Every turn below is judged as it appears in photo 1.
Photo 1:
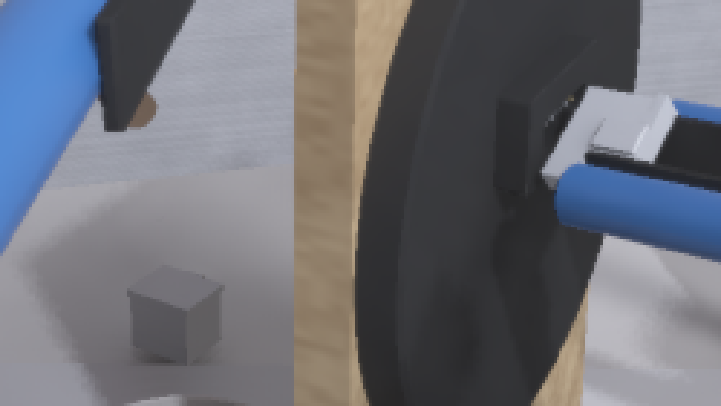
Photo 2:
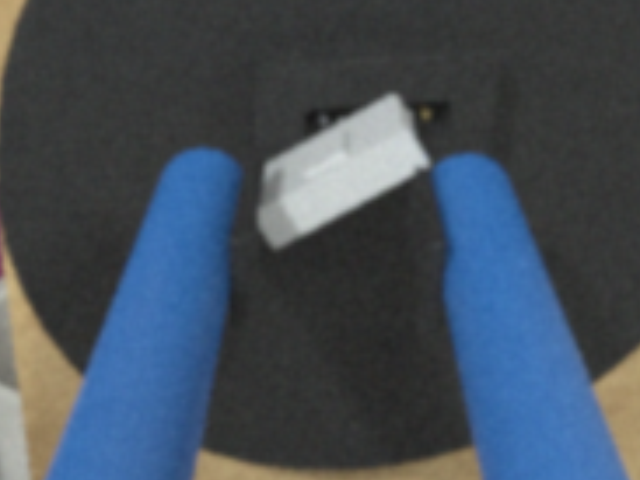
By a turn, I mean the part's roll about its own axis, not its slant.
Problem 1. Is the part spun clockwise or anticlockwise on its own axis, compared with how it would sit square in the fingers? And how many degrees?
anticlockwise, 32 degrees
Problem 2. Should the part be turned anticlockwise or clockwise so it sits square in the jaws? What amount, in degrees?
clockwise, 32 degrees
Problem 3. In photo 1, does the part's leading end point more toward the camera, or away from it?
away
